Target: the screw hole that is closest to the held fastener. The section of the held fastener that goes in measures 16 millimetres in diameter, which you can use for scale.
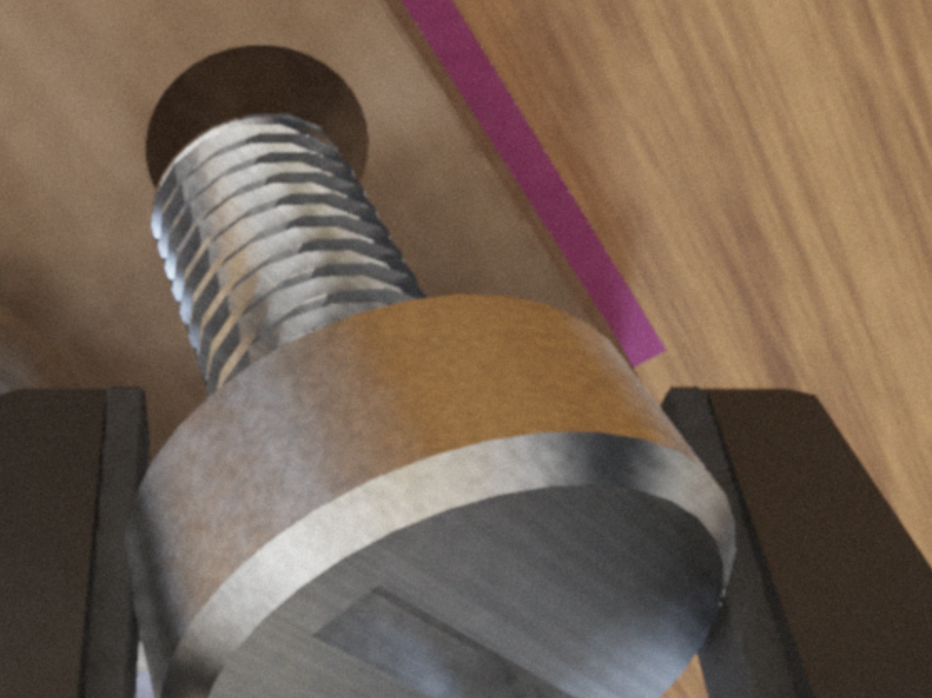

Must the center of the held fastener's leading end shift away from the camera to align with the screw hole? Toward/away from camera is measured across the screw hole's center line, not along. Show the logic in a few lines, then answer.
Tip at (249, 198), screw hole at (257, 150)
Gap along the axis ≈ 3.2 mm
Pushed straight in, it lands at (248, 179)
Its miss has a component of 27.4 px away from the camera
Scale that way ≈ 11.4 px/mm
Offset = 27.4 / 11.4 = 2.4 mm
Final answer: no
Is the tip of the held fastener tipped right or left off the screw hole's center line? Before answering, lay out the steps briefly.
Tip at (249, 198)
30 mm back along its center line: (383, 491)
If it were straight, that would be at (276, 457)
The difference has a component of 104.8 px right
At about 17.89 px/mm, that's 104.8 / 17.89 = 5.9 mm
Its back end leans asin(5.9 / 30) = 11° that way, so its tip points left
Final answer: left
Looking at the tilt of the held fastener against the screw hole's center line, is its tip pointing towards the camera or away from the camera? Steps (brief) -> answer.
If it were straight, the held fastener would be seen about 29° from end-on
It's seen about 38° from end-on
Its back end leans 38 - 29 = 9° away from the camera, so its tip points towards the camera
Final answer: towards
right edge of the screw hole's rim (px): (368, 137)
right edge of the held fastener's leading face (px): (339, 177)
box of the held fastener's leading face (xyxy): [157, 115, 340, 273]
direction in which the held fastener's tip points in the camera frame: [-0.25, -0.59, 0.77]
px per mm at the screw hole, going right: 12.9
